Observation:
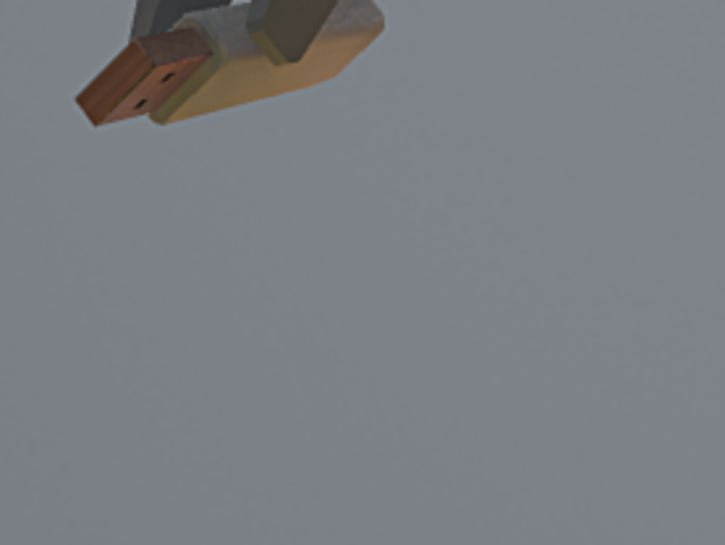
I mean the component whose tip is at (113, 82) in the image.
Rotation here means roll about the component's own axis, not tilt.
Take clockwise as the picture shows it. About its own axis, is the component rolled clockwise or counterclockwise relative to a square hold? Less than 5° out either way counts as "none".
counterclockwise
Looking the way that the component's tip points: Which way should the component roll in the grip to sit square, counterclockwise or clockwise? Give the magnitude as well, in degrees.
counterclockwise, 27°
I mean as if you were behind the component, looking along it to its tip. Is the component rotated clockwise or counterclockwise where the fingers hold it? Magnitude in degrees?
clockwise, 27°
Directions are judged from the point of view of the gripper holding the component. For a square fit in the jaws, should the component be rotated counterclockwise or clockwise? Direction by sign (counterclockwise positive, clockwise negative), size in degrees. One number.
27
